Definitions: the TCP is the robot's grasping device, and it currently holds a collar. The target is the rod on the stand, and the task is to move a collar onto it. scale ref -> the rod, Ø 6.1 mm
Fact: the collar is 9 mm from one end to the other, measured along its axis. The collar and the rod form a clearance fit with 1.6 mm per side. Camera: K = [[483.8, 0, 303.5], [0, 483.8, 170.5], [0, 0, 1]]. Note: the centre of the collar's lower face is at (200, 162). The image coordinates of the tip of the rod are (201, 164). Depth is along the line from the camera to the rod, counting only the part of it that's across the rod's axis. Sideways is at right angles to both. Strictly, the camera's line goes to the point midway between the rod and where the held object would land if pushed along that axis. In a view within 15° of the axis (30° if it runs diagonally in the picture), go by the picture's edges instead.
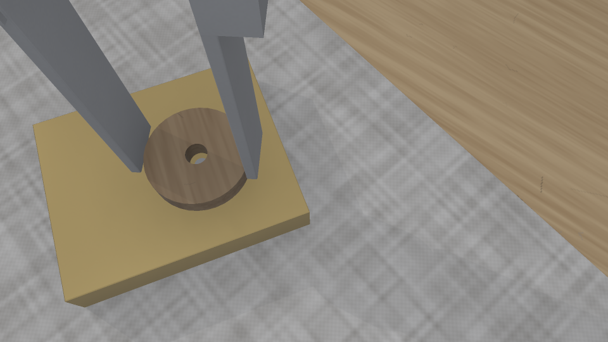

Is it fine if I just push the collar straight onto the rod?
Yes. It's lined up and straight, so guide it straight on.
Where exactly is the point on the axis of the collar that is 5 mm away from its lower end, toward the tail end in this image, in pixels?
(198, 157)
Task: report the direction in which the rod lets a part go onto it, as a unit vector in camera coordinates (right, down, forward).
[0.01, 0.38, 0.92]
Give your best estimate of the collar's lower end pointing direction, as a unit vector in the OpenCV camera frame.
[0.01, 0.38, 0.92]
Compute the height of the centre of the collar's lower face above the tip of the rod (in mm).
1.6
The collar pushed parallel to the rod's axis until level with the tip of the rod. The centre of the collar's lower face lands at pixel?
(201, 164)
